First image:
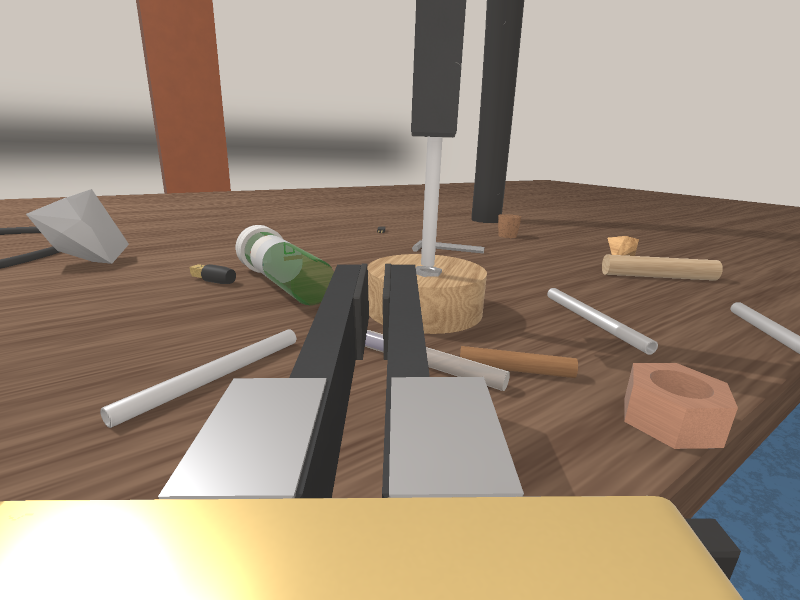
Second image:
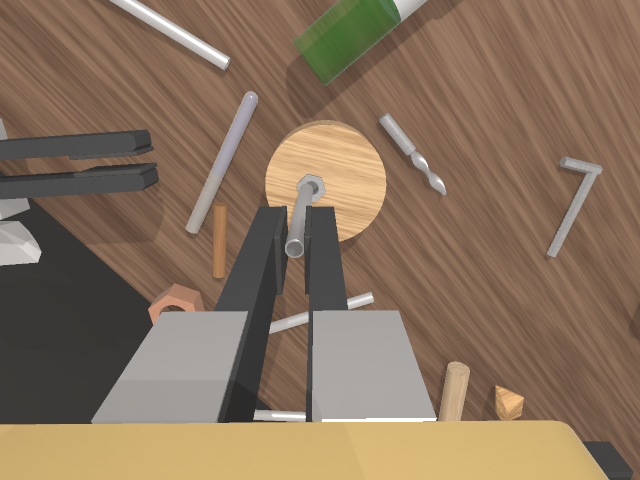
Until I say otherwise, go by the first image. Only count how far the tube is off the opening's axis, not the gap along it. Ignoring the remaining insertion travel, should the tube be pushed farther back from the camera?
Yes.

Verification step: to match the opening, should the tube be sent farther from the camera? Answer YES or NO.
YES

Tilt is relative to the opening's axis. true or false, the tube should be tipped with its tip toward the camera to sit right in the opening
true

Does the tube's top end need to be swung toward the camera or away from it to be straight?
The top end needs to be swung away from the camera.

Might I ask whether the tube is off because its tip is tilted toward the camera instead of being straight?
No
